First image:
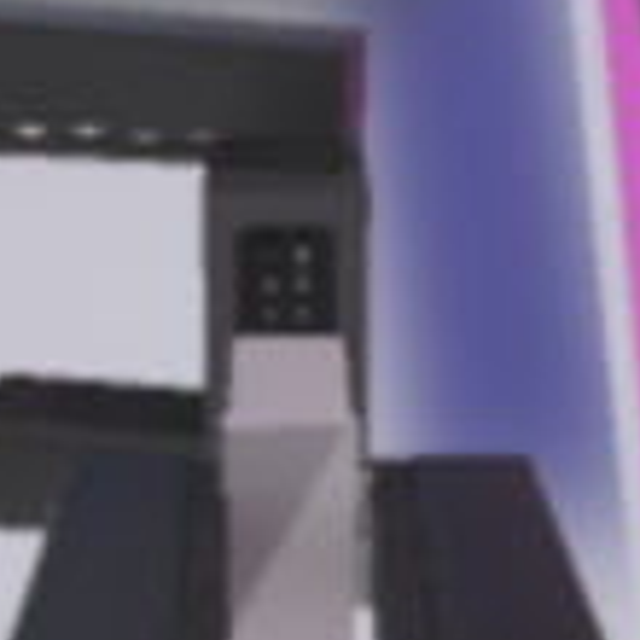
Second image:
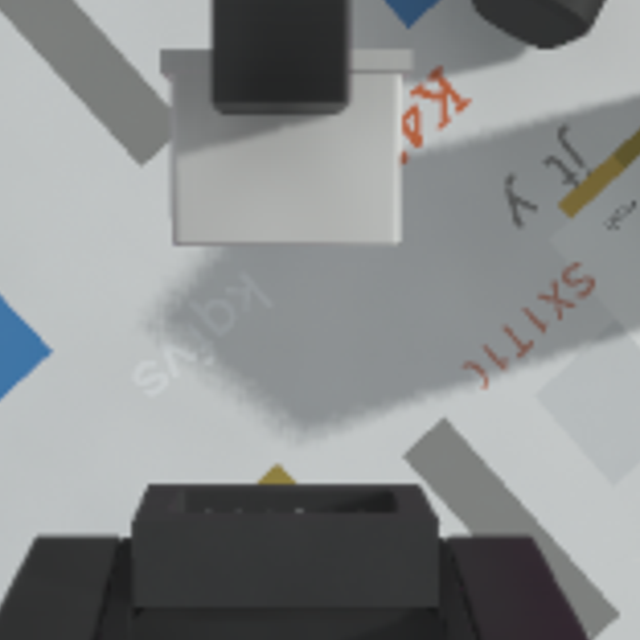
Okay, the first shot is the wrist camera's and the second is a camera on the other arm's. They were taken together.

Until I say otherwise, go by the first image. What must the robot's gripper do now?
It's lined up and straight, so guide it straight in.
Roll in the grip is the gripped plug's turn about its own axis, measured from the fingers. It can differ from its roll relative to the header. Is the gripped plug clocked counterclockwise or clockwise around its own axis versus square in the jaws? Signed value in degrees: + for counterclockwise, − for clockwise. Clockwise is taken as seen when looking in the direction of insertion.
0
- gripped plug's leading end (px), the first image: (289,457)
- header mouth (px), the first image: (286,335)
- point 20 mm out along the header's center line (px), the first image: (288,431)
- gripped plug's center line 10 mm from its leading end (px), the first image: (290,519)
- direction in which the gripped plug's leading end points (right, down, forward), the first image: [0.02, -0.30, 0.95]
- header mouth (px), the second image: (284,501)
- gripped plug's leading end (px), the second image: (285,244)
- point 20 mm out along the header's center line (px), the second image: (285,295)
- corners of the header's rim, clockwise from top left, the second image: (176,490), (392,490), (402,512), (168,512)
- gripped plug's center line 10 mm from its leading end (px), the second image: (285,137)
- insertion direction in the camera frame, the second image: [0.00, 0.99, 0.11]
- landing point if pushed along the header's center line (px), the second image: (284,501)
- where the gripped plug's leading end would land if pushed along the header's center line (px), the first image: (286,335)
